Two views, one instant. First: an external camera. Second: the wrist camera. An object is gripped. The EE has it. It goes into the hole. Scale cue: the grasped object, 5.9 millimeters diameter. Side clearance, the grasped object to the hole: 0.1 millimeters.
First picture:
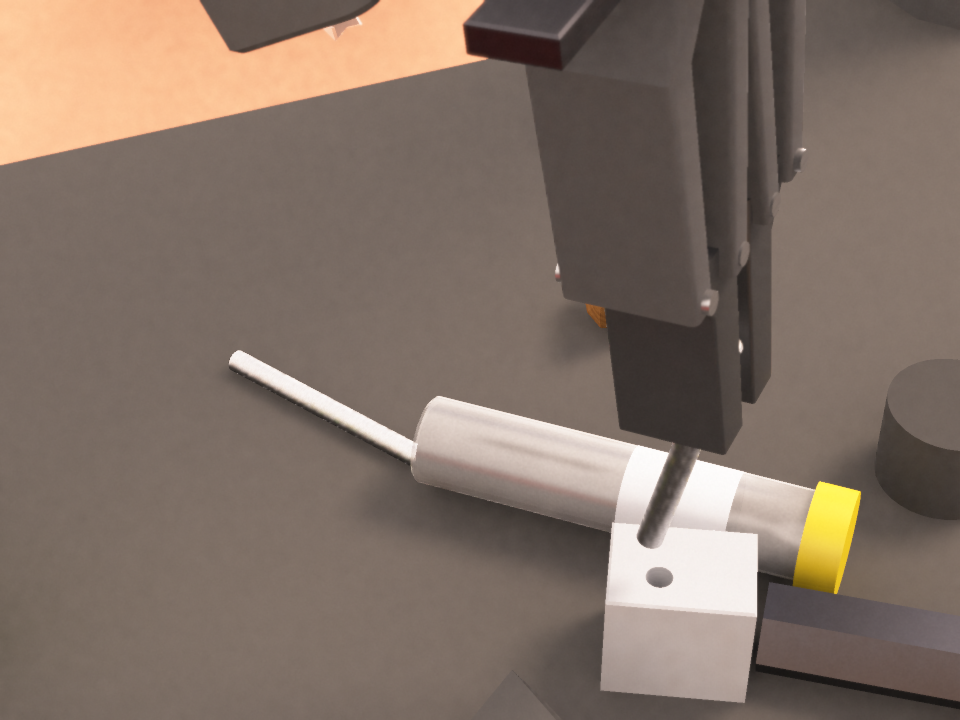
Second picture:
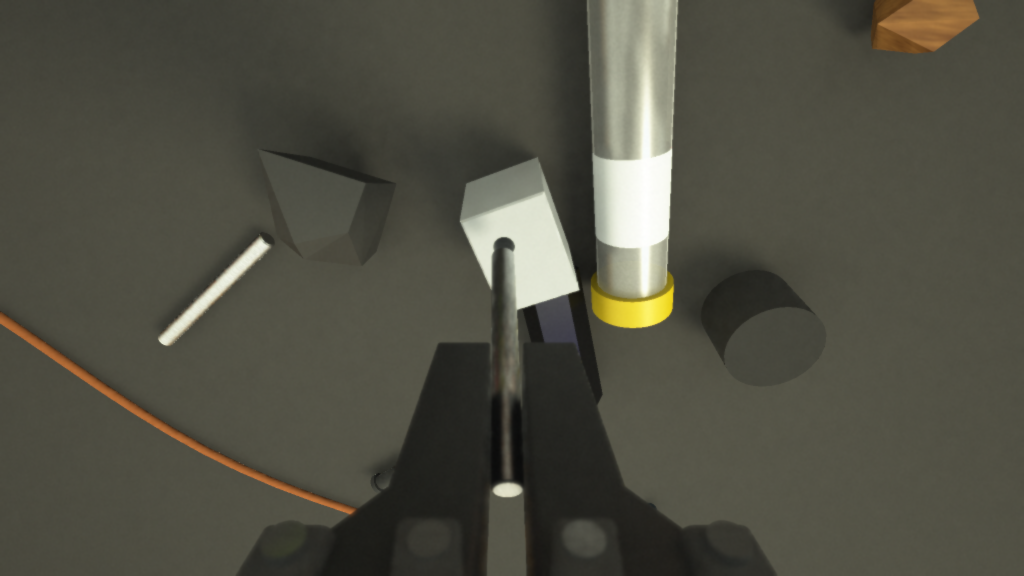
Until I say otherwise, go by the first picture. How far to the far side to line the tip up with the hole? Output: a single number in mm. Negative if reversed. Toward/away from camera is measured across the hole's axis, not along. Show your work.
The first picture: tip at x=649, y=539, hole at x=659, y=577
The second picture: tip at x=503, y=255, hole at x=503, y=246
Let g be the gap along the axis, d the offset away from the first picture's camera, and s the offset to the right in the first picture
s ≈ -2.9 mm
In the first picture it looks 8.0 mm out along the axis: 0.66 g + 0.75 d = 8.0
In the second picture it looks -0.3 mm across the axis (right is positive): 0.94 d + 0.33 s = -0.3
Solving: g = 11.3 mm, d = 0.7 mm
So: -0.7

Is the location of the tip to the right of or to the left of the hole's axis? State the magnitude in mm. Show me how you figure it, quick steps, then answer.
Tip at x=649, y=539, hole at x=659, y=577
Gap along the axis ≈ 11.2 mm
Pushed straight in, it lands at x=646, y=573
Its miss has a component of 13.2 px left
Scale that way ≈ 4.55 px/mm
Offset = 13.2 / 4.55 = 2.9 mm
So: left, 2.9 mm

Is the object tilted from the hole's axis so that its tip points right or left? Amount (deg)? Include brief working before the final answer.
Tip at x=649, y=539
30 mm back along its center line: x=684, y=451
If it were straight, that would be at x=657, y=441
The difference has a component of 28.3 px right
At about 4.87 px/mm, that's 28.3 / 4.87 = 5.8 mm
Its tail end leans asin(5.8 / 30) = 11° that way, so its tip points left
So: left, 11°

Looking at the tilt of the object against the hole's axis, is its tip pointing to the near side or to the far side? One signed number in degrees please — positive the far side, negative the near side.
+3
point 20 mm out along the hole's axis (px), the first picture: x=664, y=515
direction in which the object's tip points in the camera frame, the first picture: [-0.18, 0.67, 0.72]
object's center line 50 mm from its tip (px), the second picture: x=506, y=421
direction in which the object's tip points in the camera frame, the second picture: [-0.02, -0.67, 0.74]
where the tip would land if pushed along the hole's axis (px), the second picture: x=502, y=237

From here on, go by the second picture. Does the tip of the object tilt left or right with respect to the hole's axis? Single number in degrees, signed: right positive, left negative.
-1
